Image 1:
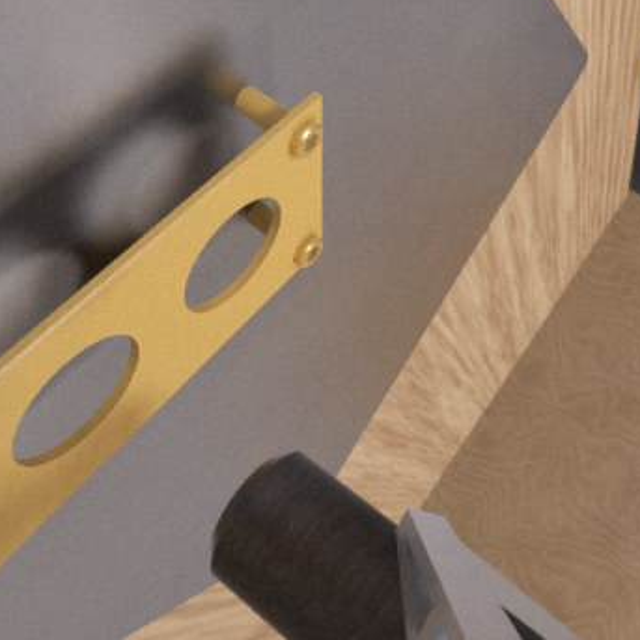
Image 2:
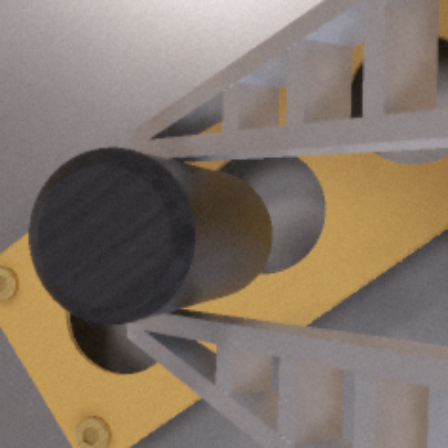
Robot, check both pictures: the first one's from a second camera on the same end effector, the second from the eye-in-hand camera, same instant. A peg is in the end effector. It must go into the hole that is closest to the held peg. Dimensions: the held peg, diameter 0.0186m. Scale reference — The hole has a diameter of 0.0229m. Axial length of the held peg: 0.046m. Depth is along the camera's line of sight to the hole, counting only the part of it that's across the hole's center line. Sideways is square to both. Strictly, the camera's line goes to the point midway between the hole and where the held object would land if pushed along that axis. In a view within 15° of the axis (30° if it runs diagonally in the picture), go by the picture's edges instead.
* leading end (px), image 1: [249, 504]
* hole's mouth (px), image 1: [79, 400]
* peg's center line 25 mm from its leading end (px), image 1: [397, 626]
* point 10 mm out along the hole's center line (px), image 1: [124, 441]
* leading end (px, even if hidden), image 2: [213, 234]
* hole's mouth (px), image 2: [261, 210]
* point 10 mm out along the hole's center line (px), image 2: [248, 205]
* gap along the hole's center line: 31 mm
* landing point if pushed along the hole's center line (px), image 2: [259, 245]
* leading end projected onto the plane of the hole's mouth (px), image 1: [94, 366]
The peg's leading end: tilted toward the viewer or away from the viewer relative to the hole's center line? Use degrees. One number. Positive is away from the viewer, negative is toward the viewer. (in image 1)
3
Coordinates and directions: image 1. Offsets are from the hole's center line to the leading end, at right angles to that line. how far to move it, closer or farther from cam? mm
farther, 4 mm
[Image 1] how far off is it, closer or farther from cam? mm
closer, 4 mm
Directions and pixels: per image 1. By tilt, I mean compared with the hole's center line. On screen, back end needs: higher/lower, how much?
Lower, 2°
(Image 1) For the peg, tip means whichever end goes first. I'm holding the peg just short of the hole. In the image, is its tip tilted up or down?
Down
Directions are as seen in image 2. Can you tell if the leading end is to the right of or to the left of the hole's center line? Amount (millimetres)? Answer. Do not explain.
0 mm
